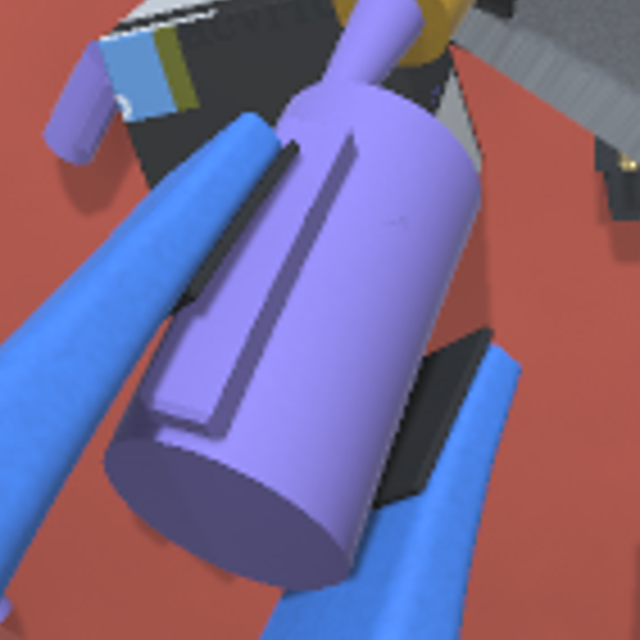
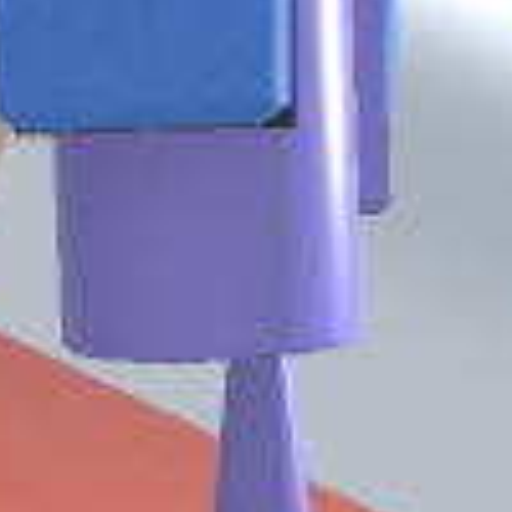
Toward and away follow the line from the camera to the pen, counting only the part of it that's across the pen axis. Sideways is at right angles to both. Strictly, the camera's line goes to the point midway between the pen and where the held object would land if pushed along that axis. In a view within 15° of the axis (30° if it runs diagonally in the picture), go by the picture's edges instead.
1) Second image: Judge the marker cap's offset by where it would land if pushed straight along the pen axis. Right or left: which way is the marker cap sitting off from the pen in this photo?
left

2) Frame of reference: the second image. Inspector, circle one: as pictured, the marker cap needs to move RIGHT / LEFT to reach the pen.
Right

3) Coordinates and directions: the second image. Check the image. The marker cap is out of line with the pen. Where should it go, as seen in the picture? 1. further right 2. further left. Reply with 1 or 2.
1

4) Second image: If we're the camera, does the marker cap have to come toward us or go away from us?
away from us

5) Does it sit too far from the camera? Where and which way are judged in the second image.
No.

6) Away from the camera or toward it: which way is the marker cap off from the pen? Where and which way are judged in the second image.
toward
